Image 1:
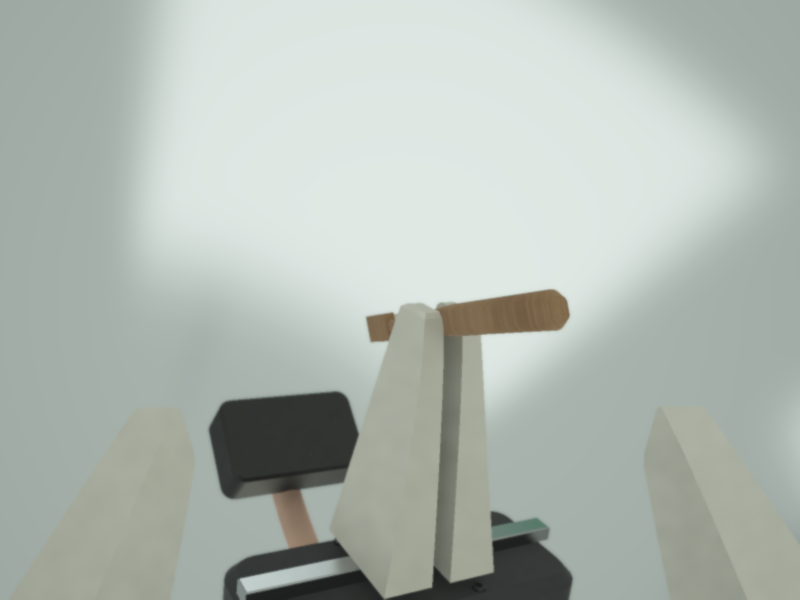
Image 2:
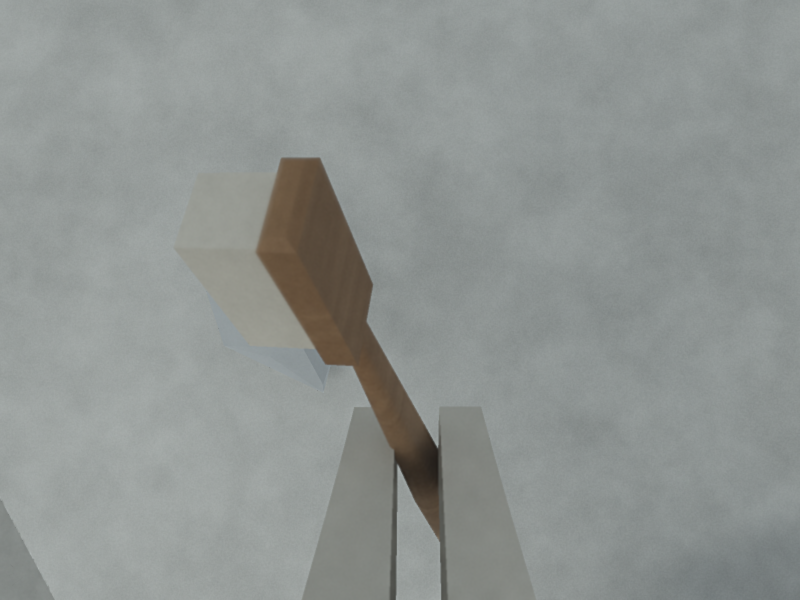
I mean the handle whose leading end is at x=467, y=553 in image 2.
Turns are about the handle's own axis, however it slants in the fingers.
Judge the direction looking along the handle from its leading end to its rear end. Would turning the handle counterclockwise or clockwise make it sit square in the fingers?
clockwise
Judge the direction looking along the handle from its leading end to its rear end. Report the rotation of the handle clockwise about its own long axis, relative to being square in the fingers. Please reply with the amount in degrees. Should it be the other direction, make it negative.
-8
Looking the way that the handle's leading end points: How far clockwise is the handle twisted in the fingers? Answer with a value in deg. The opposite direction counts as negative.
8
